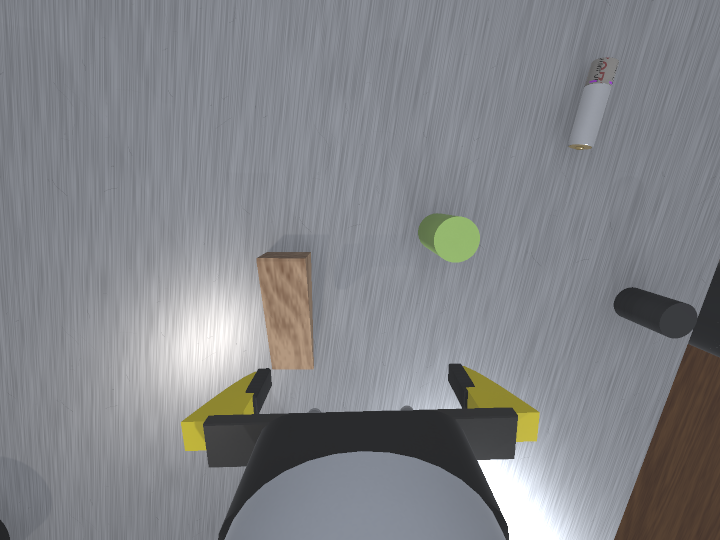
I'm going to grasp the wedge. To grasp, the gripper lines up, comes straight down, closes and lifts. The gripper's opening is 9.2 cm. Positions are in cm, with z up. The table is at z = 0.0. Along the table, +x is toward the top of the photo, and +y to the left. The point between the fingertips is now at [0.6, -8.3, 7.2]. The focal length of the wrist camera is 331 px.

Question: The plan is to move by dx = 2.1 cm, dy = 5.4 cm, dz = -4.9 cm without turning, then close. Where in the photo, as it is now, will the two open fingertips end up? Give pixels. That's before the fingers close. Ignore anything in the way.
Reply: [206, 308] and [347, 305]

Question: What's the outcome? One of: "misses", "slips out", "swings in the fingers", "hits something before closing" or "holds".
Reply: misses

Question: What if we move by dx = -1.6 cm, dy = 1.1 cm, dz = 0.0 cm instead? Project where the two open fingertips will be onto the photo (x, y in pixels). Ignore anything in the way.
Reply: [251, 404] and [425, 399]
